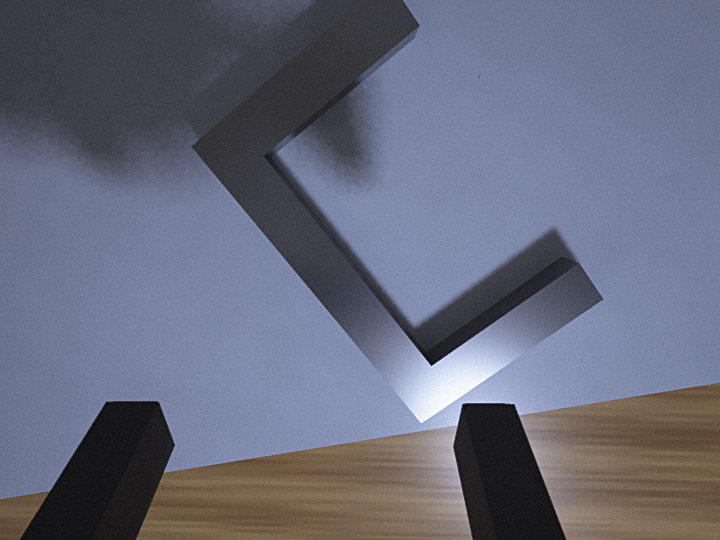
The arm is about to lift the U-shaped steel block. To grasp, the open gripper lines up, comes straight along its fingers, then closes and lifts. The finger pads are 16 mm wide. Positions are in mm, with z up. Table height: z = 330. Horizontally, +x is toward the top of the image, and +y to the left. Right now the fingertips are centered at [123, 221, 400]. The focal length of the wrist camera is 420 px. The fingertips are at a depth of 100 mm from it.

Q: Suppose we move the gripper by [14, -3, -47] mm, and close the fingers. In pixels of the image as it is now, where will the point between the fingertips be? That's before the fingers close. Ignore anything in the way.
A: [334, 302]

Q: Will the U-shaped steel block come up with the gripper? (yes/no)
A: no

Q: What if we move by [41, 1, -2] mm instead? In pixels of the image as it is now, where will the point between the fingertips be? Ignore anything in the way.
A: [306, 246]

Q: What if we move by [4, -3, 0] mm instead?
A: [326, 404]

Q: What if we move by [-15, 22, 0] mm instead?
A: [226, 472]

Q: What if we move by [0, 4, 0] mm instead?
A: [296, 419]

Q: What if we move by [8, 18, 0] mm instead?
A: [234, 387]

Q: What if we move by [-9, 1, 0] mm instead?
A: [310, 452]
